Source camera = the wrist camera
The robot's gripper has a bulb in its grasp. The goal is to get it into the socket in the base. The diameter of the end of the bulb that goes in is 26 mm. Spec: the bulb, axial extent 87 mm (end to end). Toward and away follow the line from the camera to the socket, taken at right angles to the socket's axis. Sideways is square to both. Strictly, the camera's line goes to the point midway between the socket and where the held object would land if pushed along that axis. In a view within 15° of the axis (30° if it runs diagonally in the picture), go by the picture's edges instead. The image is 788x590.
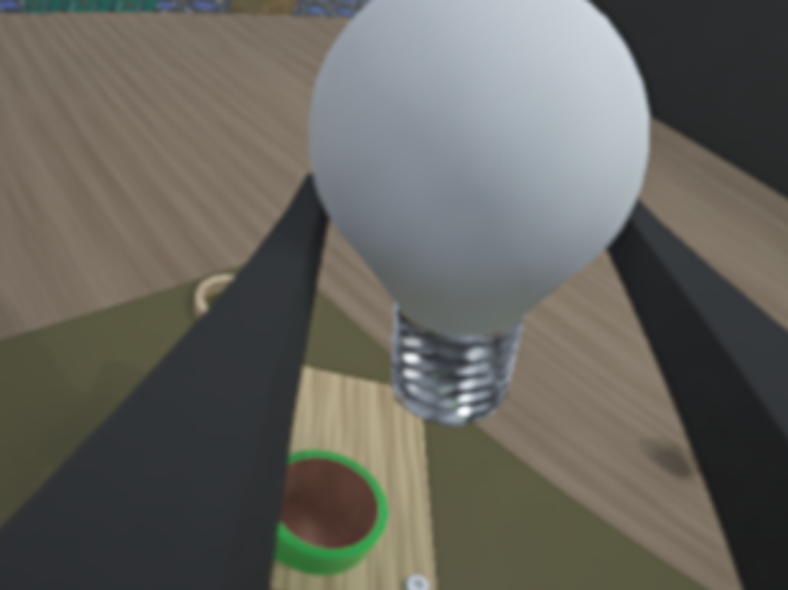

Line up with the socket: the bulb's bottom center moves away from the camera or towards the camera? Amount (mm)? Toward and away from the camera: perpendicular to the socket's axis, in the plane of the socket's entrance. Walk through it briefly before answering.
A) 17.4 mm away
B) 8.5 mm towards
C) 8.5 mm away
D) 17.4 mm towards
Bottom at (449, 385), socket at (325, 501)
Gap along the axis ≈ 38.6 mm
Pushed straight in, it lands at (394, 475)
Its miss has a component of 54.7 px away from the camera
Scale that way ≈ 3.15 px/mm
Offset = 54.7 / 3.15 = 17.4 mm
So: D
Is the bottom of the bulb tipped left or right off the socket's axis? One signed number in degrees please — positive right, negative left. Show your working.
Bottom at (449, 385)
50 mm back along its center line: (473, 181)
If it were straight, that would be at (553, 198)
The difference has a component of 78.6 px left
At about 5.71 px/mm, that's 78.6 / 5.71 = 13.8 mm
Its top leans asin(13.8 / 50) = 16° that way, so its bottom points right
So: 16
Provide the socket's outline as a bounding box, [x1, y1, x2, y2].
[271, 457, 378, 549]
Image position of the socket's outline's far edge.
(348, 465)
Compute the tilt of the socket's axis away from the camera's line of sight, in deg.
32°
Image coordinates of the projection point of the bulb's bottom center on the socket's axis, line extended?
(372, 410)
